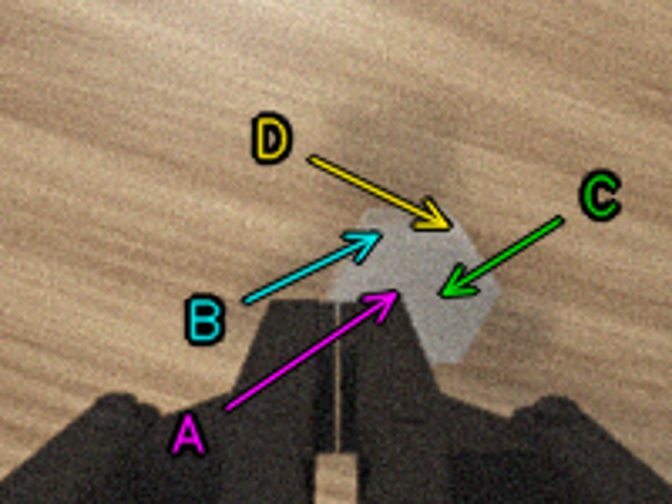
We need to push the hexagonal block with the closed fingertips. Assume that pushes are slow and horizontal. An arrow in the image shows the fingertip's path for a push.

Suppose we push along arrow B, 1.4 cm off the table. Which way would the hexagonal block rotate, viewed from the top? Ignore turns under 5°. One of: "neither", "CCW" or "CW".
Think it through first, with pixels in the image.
The push goes from [246, 301] to [376, 236].
In the image, it goes mostly right.
The center of mass is at [412, 285]. Projected to the push's height, it's at [413, 291].
The push's line passes above the center of mass.
Pushing right, above the center of mass, turns it clockwise.
Answer: CW
